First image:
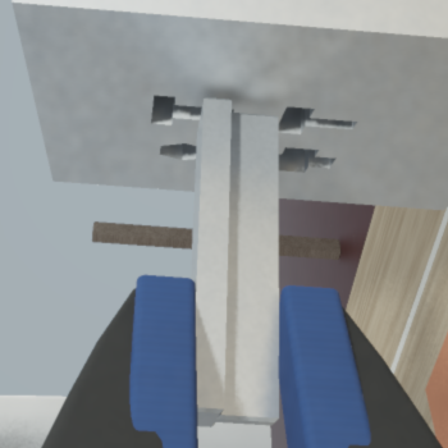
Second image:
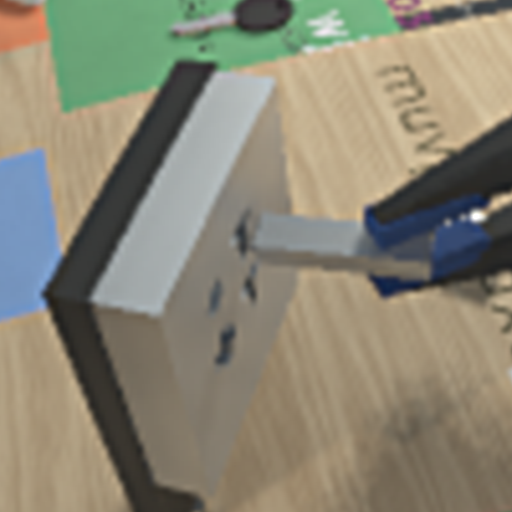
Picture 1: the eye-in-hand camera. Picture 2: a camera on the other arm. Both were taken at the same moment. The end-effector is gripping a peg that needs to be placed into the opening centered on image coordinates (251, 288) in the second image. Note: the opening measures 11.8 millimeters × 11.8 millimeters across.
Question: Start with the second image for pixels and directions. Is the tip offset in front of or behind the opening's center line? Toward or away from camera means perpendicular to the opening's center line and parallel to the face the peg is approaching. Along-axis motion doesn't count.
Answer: In front

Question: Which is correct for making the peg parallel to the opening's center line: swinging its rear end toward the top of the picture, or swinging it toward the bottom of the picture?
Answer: Down

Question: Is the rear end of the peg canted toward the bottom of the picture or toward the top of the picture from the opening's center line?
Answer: Up

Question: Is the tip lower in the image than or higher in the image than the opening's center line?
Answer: Higher

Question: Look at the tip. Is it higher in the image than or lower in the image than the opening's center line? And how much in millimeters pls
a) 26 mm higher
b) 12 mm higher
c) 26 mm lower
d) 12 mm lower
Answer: b

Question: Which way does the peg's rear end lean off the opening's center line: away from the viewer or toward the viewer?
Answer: Away
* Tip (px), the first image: (238,116)
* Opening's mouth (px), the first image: (317,122)
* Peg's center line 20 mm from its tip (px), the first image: (236,242)
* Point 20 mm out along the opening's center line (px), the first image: (316,248)
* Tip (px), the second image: (258,244)
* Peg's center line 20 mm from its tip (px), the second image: (335,251)
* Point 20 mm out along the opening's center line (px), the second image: (323,302)
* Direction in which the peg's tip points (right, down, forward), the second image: [-0.99, -0.11, 0.11]
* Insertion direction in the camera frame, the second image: [-0.96, -0.21, 0.18]
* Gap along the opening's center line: 2 mm
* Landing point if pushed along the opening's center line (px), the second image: (251,243)
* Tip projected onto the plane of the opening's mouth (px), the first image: (239,105)

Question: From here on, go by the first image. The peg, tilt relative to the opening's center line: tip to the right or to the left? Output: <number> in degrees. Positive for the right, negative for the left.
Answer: -1

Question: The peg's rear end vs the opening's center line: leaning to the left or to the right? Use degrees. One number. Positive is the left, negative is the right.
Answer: -1

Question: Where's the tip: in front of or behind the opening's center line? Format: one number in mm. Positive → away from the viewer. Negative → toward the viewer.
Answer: -7

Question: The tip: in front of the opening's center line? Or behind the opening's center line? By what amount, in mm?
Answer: 7 mm in front
